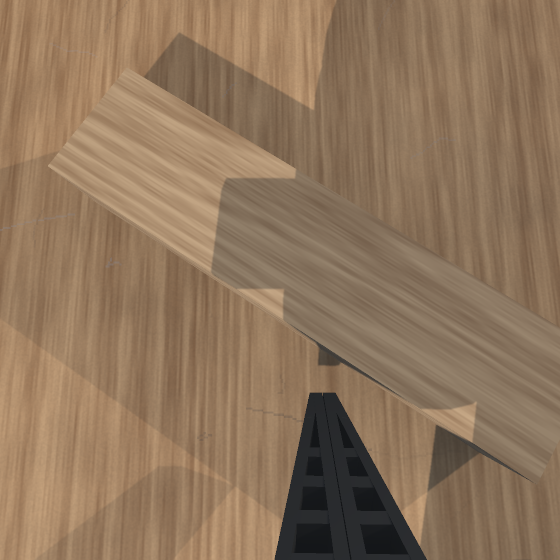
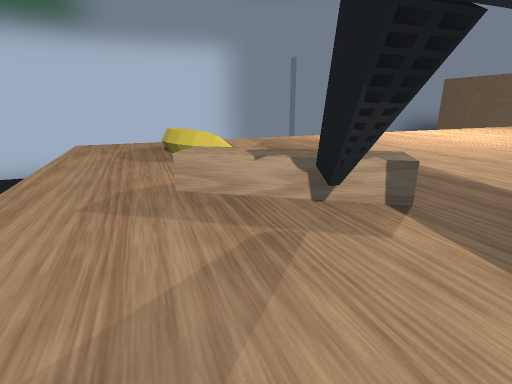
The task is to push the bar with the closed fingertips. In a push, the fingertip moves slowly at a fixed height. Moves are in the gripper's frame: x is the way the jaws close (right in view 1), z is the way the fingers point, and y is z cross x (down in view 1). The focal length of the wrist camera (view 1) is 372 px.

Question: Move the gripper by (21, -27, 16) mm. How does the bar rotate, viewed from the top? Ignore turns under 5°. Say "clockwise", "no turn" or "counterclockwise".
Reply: counterclockwise

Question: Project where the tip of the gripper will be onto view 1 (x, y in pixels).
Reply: (396, 296)

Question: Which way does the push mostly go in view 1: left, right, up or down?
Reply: up

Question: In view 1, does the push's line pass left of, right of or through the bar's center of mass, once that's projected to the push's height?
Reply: Right of it
